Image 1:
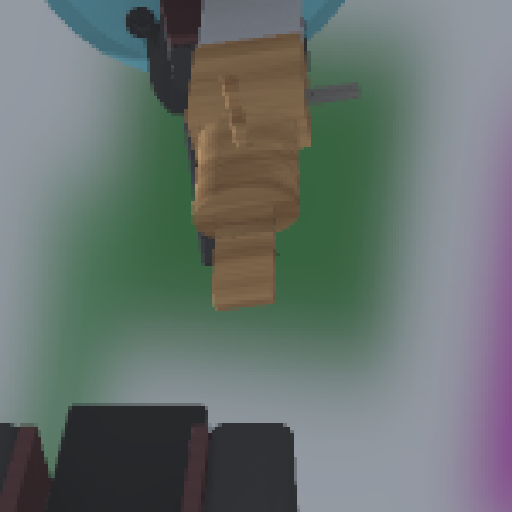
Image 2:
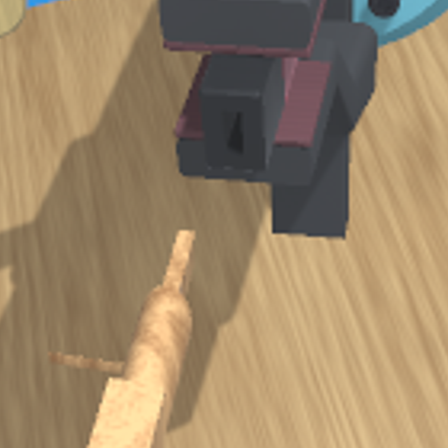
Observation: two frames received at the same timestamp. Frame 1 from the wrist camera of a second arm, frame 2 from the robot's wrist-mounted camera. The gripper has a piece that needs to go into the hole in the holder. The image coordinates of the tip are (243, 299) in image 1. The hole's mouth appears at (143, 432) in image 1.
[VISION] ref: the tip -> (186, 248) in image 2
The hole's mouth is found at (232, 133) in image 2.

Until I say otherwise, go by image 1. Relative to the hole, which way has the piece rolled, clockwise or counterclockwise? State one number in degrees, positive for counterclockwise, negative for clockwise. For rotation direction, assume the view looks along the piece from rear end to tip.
-7
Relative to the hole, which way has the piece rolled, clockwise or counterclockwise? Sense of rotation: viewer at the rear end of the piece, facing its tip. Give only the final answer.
clockwise
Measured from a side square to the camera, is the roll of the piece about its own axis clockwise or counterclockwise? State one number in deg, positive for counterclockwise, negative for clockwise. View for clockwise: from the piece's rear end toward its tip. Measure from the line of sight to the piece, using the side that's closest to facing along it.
-12
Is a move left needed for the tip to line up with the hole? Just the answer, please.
yes
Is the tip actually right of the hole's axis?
yes
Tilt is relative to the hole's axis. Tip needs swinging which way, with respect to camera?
Away from the camera.
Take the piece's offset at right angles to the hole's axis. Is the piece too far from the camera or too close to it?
Too close to the camera, by 4.6 mm.
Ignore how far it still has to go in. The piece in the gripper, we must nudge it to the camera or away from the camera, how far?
Away from the camera, 4.6 mm.
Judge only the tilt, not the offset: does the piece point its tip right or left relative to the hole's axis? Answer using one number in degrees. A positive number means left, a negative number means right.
-2
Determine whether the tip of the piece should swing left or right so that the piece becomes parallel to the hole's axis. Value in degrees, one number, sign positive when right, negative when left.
-2
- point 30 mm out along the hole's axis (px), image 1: (183, 194)
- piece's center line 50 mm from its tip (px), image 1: (252, 26)
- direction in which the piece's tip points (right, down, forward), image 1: [0.04, 0.62, -0.79]
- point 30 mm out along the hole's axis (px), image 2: (169, 324)
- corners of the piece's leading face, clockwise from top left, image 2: (179, 228), (195, 231), (193, 267), (177, 265)
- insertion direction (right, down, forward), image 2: [0.18, -0.77, 0.61]
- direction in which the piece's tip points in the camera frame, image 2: [0.13, -0.75, 0.65]
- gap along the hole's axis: 11.3 mm
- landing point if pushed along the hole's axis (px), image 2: (207, 183)
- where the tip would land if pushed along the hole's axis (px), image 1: (233, 402)
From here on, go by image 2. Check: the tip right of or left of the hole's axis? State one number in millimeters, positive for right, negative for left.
-0.8
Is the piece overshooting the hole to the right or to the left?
left
